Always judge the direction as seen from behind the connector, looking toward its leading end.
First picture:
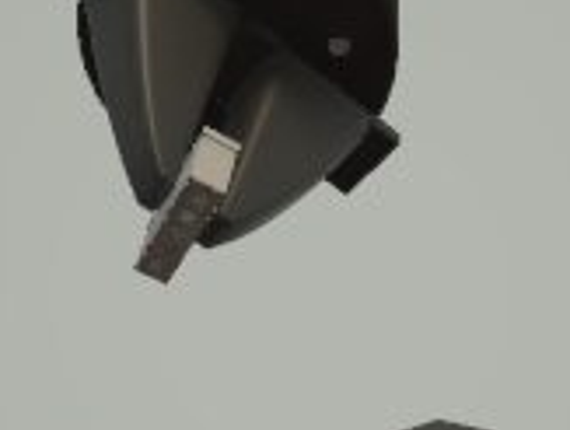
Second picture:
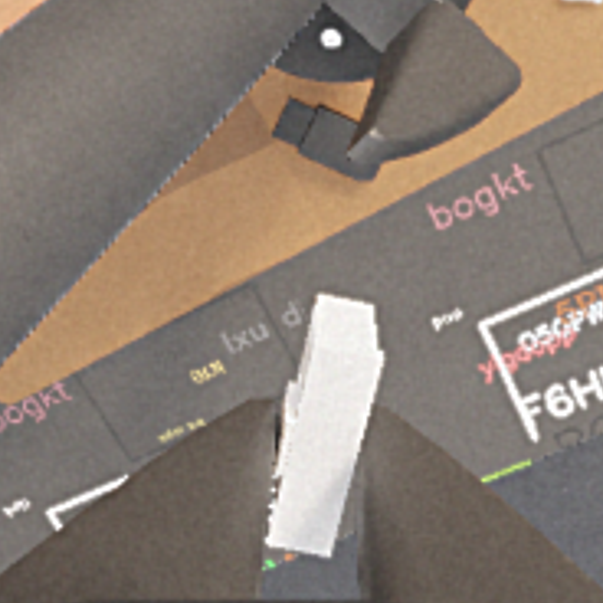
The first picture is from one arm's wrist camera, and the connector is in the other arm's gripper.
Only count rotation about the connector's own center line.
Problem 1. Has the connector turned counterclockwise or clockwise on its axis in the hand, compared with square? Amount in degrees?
Clockwise, 9°
